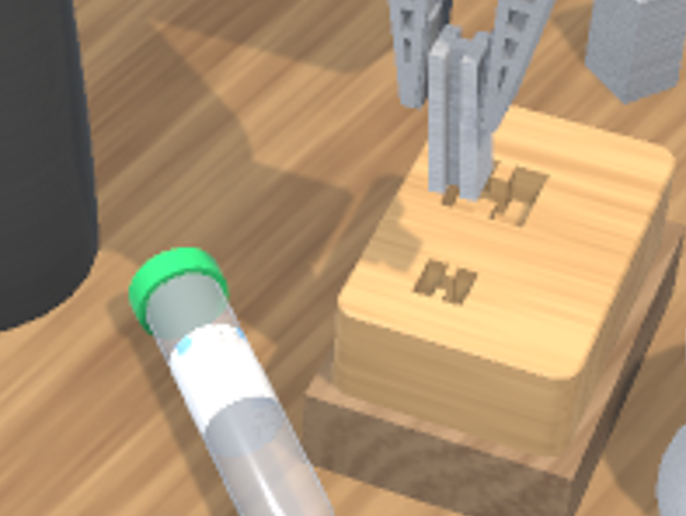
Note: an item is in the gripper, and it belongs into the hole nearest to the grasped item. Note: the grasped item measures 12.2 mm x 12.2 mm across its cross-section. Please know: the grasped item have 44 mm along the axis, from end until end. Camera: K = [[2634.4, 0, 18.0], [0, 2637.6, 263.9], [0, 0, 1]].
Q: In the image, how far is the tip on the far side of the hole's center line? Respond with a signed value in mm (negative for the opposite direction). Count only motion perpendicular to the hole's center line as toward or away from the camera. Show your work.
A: Tip at (460, 180), hole at (445, 282)
Gap along the axis ≈ 40.4 mm
Pushed straight in, it lands at (447, 296)
Its miss has a component of 14.1 px to the near side
Scale that way ≈ 2.66 px/mm
Offset = 14.1 / 2.66 = 5.3 mm
Answer: -5.3
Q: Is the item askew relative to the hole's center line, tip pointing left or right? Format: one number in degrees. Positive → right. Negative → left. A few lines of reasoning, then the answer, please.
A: Tip at (460, 180)
30 mm back along its center line: (461, 88)
If it were straight, that would be at (470, 87)
The difference has a component of 9.6 px left
At about 4.19 px/mm, that's 9.6 / 4.19 = 2.3 mm
Its upper end leans asin(2.3 / 30) = 4° that way, so its tip points right
Answer: 4
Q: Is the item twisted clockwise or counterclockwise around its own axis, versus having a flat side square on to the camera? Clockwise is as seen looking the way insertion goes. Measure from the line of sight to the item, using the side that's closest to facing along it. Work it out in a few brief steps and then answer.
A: Across its tip, its midline runs from (437, 175) to (484, 186)
Square to the camera, that would run from (435, 180) to (485, 180)
So it's rolled about 19° clockwise
Answer: clockwise
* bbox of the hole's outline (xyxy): [411, 260, 478, 305]
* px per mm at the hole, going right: 3.9
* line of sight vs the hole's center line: 46°
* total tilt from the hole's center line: 4°
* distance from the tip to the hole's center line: 5.4 mm
